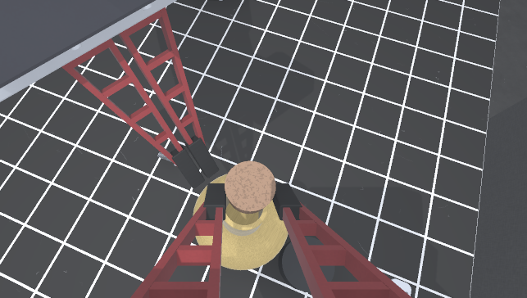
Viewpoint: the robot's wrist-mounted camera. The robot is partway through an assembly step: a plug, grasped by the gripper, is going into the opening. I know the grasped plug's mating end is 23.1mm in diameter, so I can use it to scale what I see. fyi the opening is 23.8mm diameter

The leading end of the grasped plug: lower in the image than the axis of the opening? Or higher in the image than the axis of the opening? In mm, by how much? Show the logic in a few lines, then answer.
Bottom at (247, 196), opening at (243, 205)
Gap along the axis ≈ 8.7 mm
Pushed straight in, it lands at (246, 200)
Its miss has a component of 5.0 px up in the image
Scale that way ≈ 1.63 px/mm
Offset = 5.0 / 1.63 = 3.1 mm
=> higher, 3.1 mm
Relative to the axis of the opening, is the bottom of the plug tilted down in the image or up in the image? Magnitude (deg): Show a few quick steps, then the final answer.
Bottom at (247, 196)
30 mm back along its center line: (249, 186)
If it were straight, that would be at (250, 183)
The difference has a component of 3.3 px down in the image
At about 2.0 px/mm, that's 3.3 / 2.0 = 1.6 mm
Its top leans asin(1.6 / 30) = 3° that way, so its bottom points up in the image
=> up, 3 degrees
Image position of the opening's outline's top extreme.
(243, 186)
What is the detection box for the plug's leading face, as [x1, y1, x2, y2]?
[230, 180, 263, 213]
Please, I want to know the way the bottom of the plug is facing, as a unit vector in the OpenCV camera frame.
[0.02, 0.31, 0.95]
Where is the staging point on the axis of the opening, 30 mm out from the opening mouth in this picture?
(246, 193)
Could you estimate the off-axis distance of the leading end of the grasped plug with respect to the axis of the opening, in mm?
3.5 mm
